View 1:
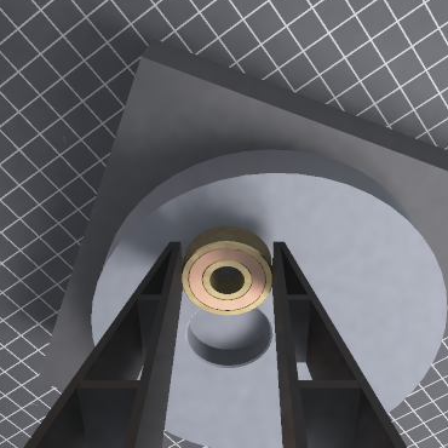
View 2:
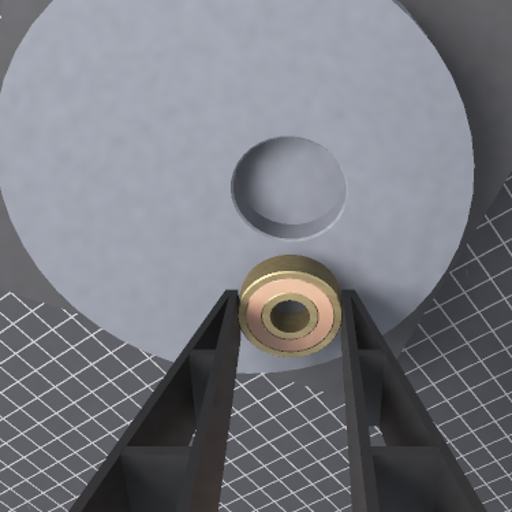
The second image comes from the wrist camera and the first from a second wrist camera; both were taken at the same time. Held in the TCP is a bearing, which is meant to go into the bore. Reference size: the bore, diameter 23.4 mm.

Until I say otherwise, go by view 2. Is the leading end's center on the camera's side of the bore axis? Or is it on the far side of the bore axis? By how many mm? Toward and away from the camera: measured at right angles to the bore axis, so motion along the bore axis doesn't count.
25.3 mm to the far side
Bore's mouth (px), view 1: [229, 335]
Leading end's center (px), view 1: [227, 263]
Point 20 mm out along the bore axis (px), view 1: [229, 393]
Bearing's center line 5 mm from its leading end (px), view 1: [227, 275]
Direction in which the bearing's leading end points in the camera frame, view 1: [0.00, -0.43, 0.90]
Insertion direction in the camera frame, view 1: [-0.03, -0.41, 0.91]
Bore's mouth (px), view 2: [289, 191]
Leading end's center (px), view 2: [290, 298]
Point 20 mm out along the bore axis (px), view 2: [283, 242]
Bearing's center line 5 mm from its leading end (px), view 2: [290, 311]
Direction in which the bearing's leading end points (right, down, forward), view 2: [0.00, -0.43, 0.90]
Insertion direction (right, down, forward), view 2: [0.03, -0.46, 0.89]
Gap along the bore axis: 2.1 mm
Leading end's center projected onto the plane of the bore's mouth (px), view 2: [291, 292]
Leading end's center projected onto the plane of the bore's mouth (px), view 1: [227, 258]
